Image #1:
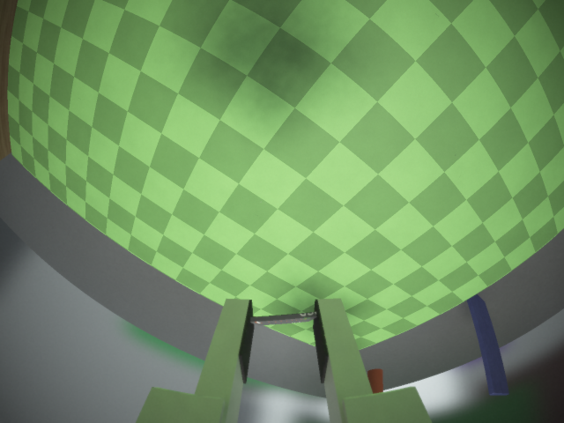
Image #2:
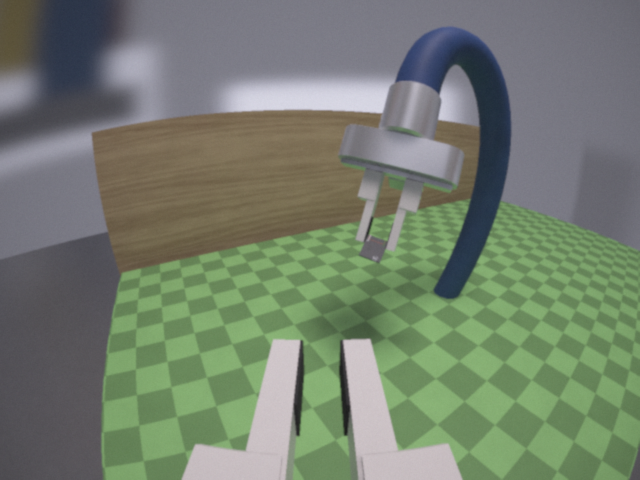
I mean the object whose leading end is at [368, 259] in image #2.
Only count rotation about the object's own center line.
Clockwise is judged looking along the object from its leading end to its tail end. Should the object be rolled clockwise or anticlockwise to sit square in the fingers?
anticlockwise
